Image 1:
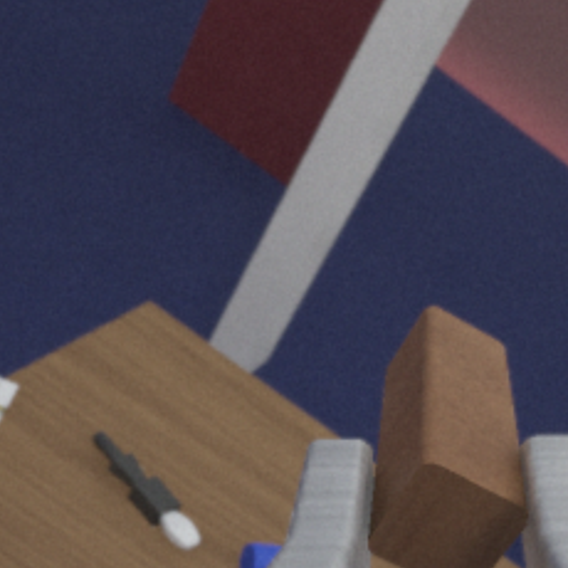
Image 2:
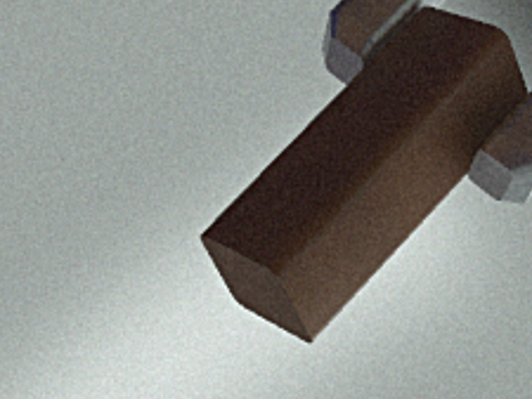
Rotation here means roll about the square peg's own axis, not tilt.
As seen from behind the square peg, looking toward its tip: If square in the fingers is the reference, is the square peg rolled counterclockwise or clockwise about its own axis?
clockwise
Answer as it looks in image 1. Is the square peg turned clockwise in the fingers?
yes
